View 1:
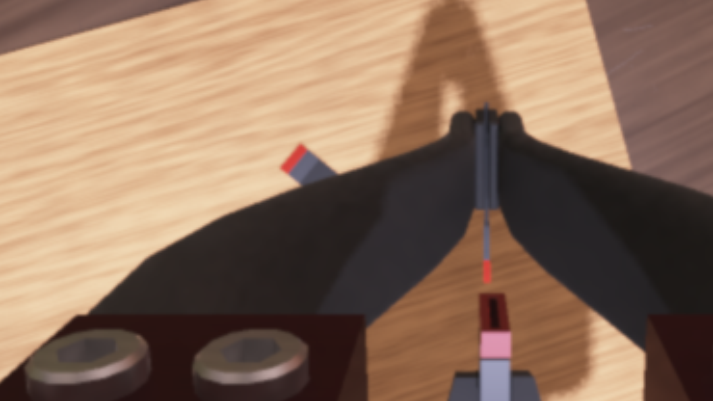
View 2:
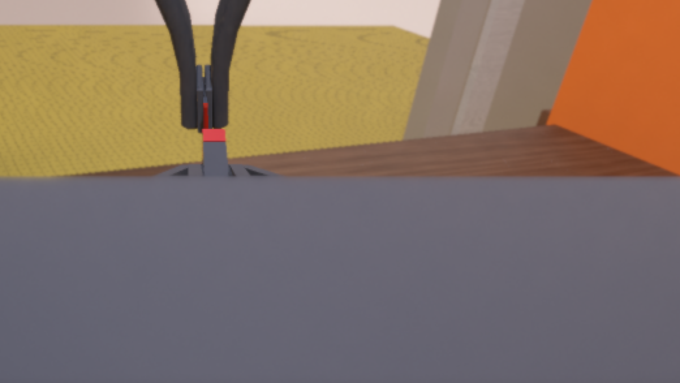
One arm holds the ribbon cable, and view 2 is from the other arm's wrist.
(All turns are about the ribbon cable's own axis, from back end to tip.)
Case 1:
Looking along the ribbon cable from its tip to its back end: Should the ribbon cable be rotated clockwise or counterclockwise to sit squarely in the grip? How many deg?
0 deg

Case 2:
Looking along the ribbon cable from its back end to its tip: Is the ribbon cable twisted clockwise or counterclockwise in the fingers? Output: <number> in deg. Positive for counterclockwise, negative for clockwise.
0
